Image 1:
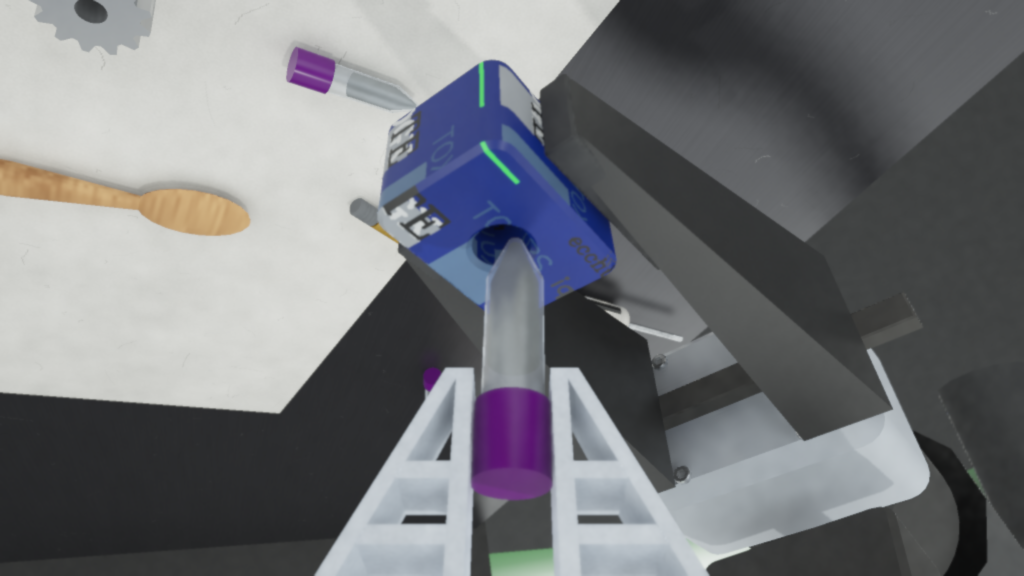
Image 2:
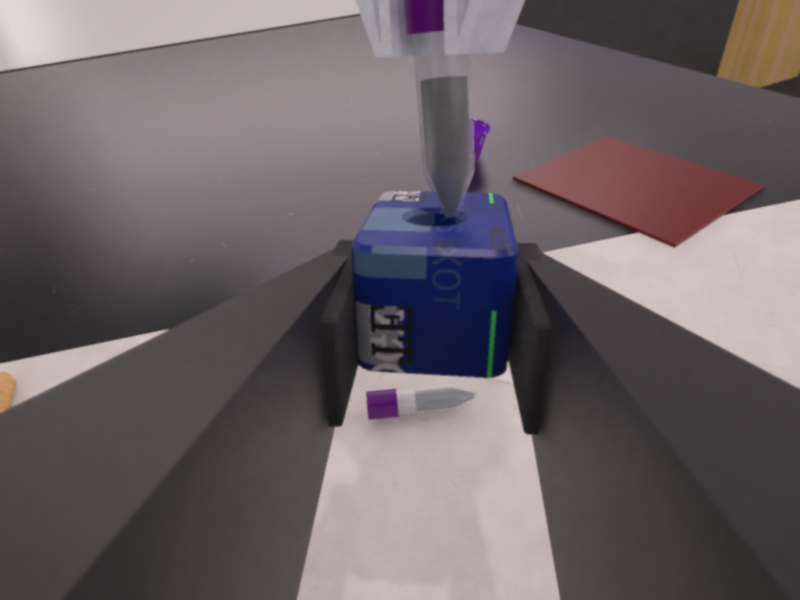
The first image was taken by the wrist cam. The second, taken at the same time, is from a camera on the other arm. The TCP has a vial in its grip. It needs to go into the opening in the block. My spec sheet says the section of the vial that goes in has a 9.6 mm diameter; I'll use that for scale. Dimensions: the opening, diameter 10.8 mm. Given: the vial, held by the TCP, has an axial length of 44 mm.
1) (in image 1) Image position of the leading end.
(515, 242)
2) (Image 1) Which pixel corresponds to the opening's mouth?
(501, 249)
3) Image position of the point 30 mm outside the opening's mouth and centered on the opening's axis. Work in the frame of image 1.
(506, 391)
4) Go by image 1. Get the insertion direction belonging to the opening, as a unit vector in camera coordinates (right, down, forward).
[-0.03, -0.75, 0.66]
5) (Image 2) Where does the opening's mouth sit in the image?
(434, 216)
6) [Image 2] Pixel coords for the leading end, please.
(451, 215)
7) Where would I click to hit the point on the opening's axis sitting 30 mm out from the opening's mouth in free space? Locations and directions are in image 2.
(438, 45)
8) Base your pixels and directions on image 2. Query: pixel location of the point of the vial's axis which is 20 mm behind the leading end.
(445, 107)
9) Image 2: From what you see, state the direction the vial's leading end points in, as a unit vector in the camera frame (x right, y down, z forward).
[0.10, 0.89, 0.45]
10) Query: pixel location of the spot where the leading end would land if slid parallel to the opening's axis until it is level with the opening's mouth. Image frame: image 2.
(451, 216)
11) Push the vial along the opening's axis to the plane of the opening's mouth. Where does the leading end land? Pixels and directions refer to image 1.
(515, 241)
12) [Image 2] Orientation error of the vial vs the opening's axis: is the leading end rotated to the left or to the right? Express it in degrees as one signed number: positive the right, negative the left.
5
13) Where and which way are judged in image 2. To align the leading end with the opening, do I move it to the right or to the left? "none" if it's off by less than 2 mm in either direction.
Left
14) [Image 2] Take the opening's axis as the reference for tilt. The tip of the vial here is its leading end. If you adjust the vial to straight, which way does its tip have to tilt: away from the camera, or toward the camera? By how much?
Toward the camera, 2 degrees
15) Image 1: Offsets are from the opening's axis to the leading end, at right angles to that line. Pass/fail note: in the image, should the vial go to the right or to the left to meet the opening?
To the left
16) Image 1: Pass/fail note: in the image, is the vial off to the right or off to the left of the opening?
Off to the right
